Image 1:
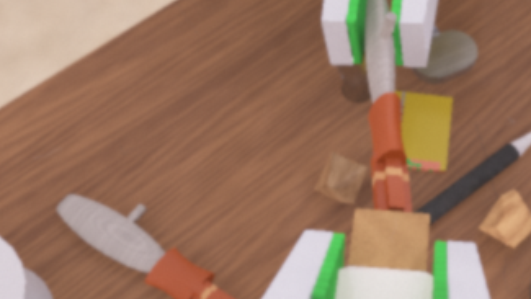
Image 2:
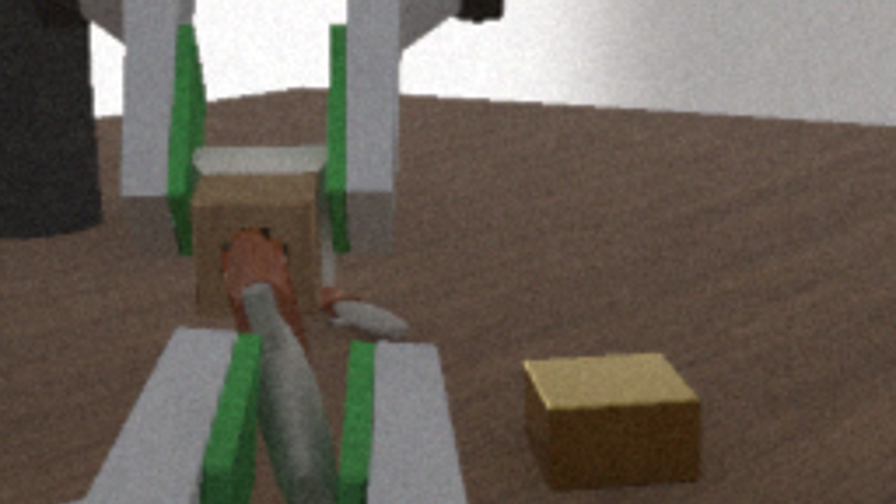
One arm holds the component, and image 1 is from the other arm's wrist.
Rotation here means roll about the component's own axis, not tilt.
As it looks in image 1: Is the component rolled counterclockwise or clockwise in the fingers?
clockwise

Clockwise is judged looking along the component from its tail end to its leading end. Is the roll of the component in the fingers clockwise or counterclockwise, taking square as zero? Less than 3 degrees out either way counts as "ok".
counterclockwise

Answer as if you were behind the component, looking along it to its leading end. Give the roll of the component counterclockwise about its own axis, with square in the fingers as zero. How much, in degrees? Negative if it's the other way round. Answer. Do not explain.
18
